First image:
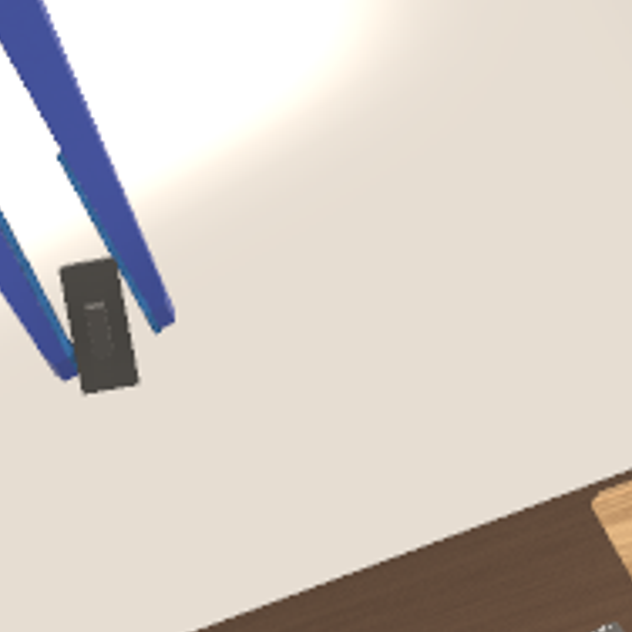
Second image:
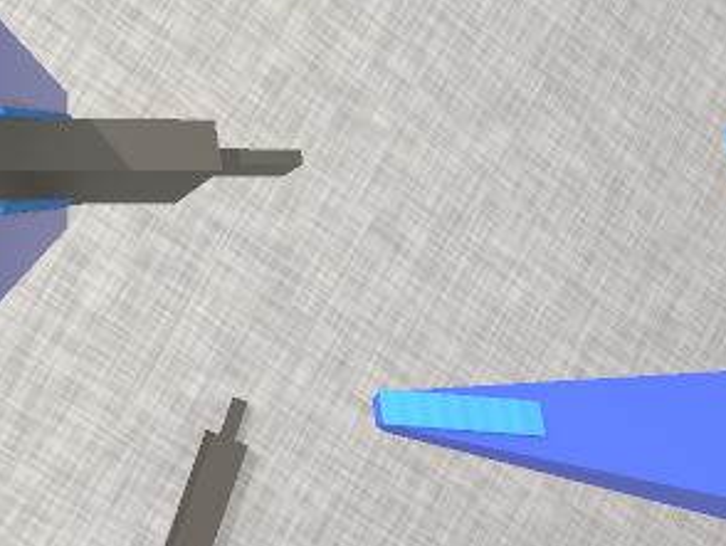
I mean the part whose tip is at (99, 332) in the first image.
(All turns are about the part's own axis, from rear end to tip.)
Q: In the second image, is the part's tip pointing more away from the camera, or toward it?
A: away
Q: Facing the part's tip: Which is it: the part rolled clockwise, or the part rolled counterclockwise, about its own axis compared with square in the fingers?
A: clockwise
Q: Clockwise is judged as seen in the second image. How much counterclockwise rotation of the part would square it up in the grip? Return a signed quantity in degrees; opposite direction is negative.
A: -18
